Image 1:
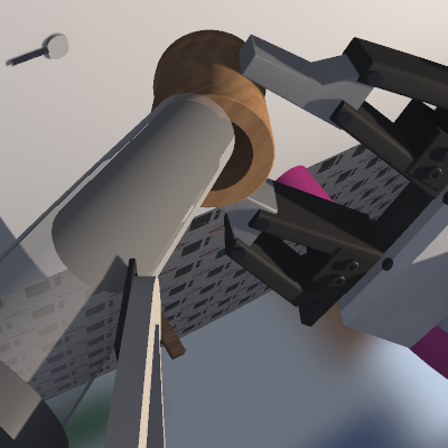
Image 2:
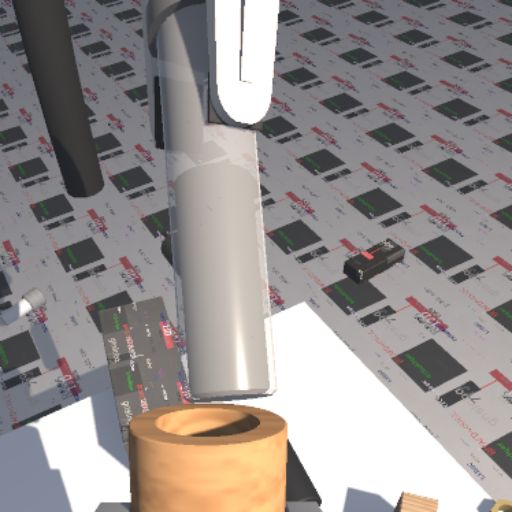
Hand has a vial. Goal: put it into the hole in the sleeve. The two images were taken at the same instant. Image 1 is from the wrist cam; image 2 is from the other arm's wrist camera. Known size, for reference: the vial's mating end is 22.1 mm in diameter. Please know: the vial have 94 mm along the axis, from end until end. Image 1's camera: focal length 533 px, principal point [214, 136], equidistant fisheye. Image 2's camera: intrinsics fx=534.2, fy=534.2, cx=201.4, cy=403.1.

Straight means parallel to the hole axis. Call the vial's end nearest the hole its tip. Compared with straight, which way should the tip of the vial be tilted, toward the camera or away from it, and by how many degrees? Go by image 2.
Away from the camera, 17°

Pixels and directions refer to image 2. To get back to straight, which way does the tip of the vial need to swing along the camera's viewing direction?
Away from the camera

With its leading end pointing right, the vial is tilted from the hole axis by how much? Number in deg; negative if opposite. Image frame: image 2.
4

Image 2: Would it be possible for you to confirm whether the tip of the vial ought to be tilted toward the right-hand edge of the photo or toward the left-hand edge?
It ought to be tilted toward the left-hand edge.

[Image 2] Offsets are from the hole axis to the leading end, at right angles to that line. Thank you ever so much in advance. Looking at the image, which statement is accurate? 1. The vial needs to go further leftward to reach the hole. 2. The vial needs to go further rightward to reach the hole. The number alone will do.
1

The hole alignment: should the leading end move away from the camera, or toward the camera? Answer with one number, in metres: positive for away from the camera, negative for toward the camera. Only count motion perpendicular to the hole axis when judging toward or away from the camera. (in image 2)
-0.008

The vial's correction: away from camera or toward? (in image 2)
Toward the camera.

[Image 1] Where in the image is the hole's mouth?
[209, 155]

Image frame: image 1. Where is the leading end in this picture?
[193, 133]

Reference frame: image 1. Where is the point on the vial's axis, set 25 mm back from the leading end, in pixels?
[156, 178]

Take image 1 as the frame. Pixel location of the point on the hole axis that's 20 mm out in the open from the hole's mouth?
[209, 199]

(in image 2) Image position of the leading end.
[230, 398]

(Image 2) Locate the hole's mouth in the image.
[207, 421]

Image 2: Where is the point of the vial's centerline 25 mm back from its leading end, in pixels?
[221, 293]

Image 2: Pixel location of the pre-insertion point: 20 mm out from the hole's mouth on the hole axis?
[206, 330]

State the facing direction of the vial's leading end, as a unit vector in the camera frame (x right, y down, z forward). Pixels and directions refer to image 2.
[0.08, 1.00, -0.06]

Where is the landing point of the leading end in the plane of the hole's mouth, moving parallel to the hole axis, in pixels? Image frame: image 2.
[230, 412]

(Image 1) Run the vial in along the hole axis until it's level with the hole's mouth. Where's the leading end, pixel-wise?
[193, 126]

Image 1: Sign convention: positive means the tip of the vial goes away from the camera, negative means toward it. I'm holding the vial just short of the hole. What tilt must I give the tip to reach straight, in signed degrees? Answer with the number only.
-5
